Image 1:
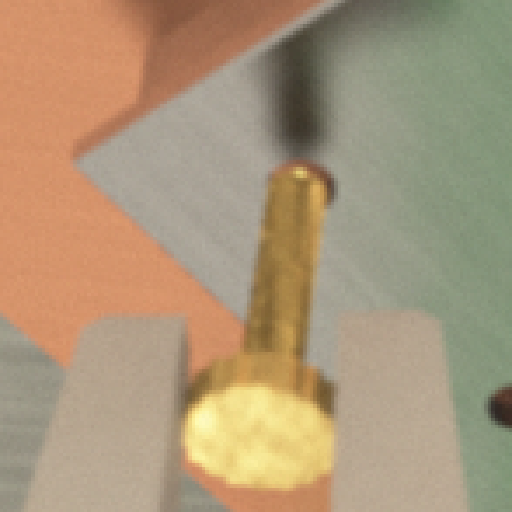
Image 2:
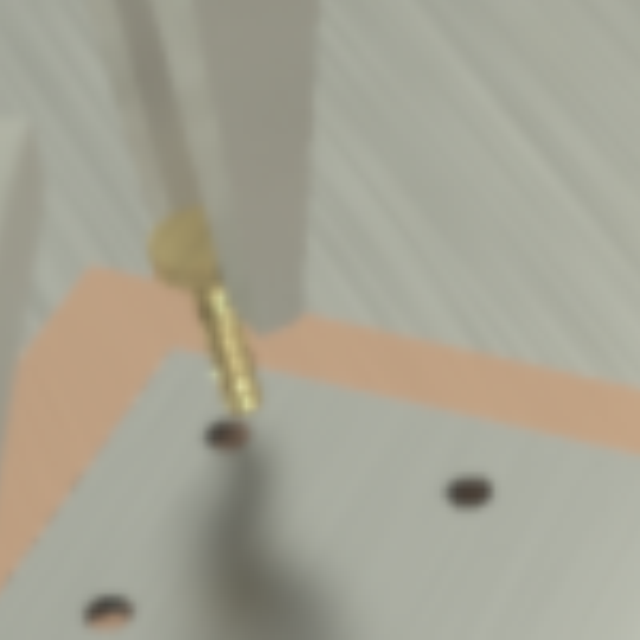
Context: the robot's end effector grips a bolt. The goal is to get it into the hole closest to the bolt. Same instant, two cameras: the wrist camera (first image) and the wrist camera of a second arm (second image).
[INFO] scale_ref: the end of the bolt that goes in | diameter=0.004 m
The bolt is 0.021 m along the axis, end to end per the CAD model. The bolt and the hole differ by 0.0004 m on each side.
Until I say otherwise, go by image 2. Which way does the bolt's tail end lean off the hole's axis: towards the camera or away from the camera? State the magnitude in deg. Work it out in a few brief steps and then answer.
If it were straight, the bolt would be seen about 49° from end-on
It's seen about 51° from end-on
Its tail end leans 51 - 49 = 2° away from the camera, so its leading end points towards the camera
=> Away, 2°
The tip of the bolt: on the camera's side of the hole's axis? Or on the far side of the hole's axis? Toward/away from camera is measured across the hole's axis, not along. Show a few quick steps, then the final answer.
Image 2: leading end at [244, 402], hole at [227, 435]
Image 1: leading end at [297, 191], hole at [301, 188]
Let g be the gap along the axis, d the offset away from image 2's camera, and s the offset to the right in image 2
s ≈ 2.0 mm
In image 2 it looks 2.9 mm out along the axis: 0.74 g + 0.67 d = 2.9
In image 1 it looks -0.3 mm across the axis (right is positive): -0.94 d + 0.33 s = -0.3
Solving: g = 3.0 mm, d = 1.0 mm
=> Far side
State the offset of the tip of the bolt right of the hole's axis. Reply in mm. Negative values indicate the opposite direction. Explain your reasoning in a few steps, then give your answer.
Leading end at [244, 402], hole at [227, 435]
Gap along the axis ≈ 3.0 mm
Pushed straight in, it lands at [246, 425]
Its miss has a component of 20.5 px right
Scale that way ≈ 10.39 px/mm
Offset = 20.5 / 10.39 = 2.0 mm
=> 2.0
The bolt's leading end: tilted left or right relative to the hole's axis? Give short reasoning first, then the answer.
Leading end at [244, 402]
20 mm back along its center line: [198, 243]
If it were straight, that would be at [223, 243]
The difference has a component of 24.5 px left
At about 10.84 px/mm, that's 24.5 / 10.84 = 2.3 mm
Its tail end leans asin(2.3 / 20) = 7° that way, so its leading end points right
=> Right
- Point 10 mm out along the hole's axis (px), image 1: [296, 287]
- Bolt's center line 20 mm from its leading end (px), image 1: [262, 426]
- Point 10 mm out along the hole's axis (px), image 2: [217, 358]
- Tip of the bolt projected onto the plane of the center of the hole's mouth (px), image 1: [298, 162]
